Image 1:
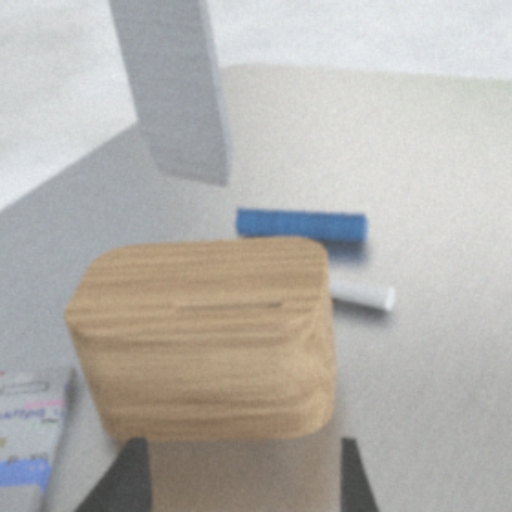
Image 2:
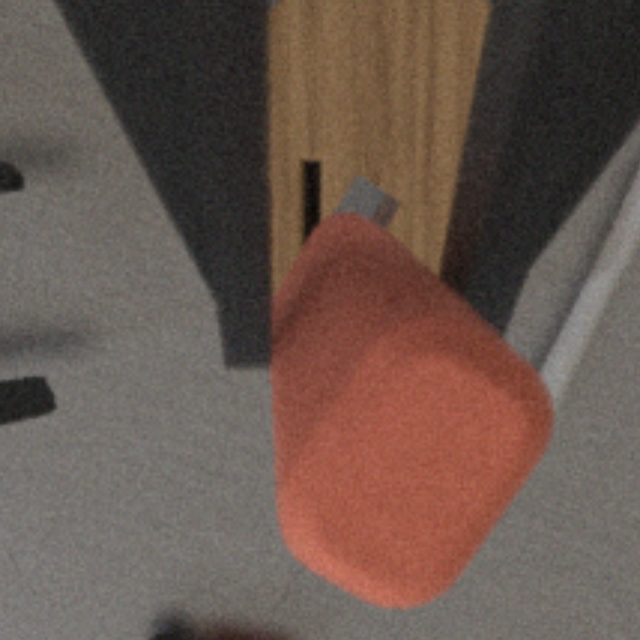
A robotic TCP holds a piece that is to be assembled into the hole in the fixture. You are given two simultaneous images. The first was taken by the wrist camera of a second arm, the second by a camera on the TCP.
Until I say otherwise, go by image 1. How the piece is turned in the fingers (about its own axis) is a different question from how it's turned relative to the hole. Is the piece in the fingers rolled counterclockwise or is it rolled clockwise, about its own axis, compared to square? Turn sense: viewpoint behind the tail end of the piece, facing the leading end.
clockwise

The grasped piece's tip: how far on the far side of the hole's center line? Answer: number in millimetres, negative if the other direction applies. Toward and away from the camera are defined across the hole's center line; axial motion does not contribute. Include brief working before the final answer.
Leading end at [194, 179], hole at [226, 304]
Gap along the axis ≈ 32.5 mm
Pushed straight in, it lands at [218, 304]
Its miss has a component of 1.1 px away from the camera
Scale that way ≈ 2.15 px/mm
Offset = 1.1 / 2.15 = 0.5 mm
=> +0.5

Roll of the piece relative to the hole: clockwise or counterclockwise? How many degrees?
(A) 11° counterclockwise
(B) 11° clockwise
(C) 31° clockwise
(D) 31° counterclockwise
C
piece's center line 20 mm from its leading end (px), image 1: [174, 86]
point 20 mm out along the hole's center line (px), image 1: [213, 230]
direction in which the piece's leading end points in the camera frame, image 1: [0.11, 0.75, 0.66]
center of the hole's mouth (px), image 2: [312, 234]
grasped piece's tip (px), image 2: [318, 244]
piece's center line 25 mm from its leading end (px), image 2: [325, 262]
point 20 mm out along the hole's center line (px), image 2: [315, 248]
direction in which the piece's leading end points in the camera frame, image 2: [-0.02, -0.33, 0.95]
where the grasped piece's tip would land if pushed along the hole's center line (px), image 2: [312, 223]

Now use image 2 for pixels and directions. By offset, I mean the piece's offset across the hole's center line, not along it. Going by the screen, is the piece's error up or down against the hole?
The error is up on the screen.
